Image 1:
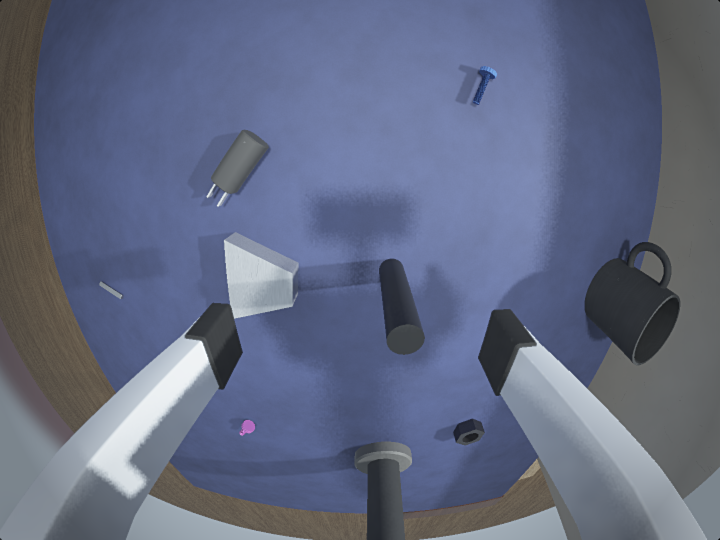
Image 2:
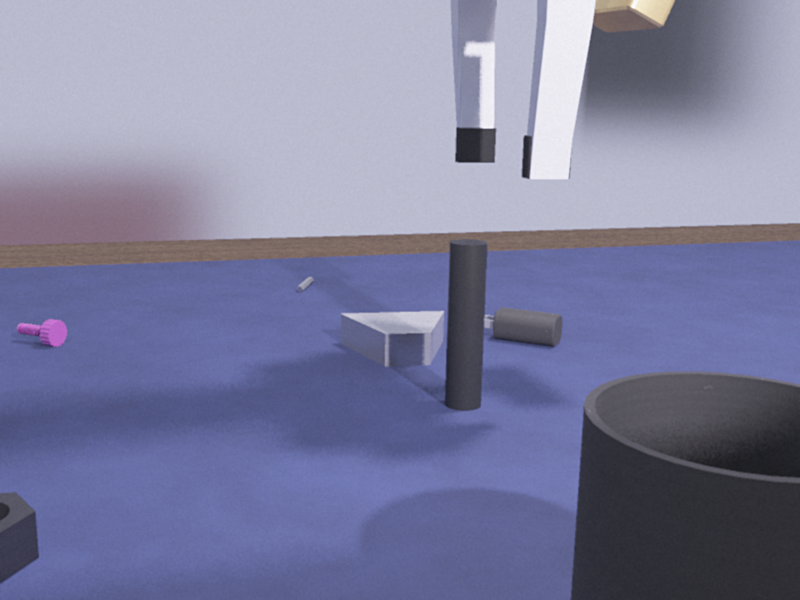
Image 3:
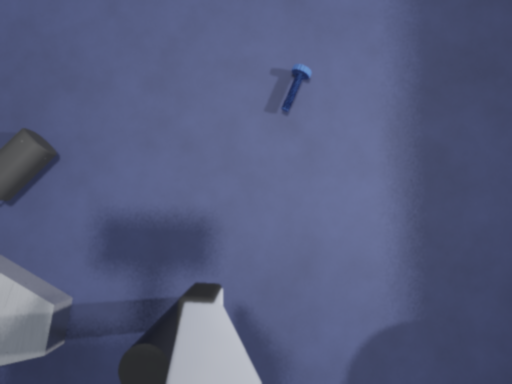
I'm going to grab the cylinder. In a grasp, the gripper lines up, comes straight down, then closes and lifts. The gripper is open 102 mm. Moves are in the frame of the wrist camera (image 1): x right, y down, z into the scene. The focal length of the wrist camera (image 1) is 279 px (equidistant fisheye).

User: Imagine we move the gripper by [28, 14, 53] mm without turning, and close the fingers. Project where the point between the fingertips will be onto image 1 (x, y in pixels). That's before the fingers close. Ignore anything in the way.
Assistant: [407, 337]

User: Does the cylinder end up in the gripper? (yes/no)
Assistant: yes

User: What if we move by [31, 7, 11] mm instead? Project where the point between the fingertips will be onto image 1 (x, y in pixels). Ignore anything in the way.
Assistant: [431, 345]

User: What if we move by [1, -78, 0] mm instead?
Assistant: [363, 142]

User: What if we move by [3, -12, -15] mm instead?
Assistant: [370, 312]

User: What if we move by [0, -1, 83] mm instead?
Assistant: [360, 306]
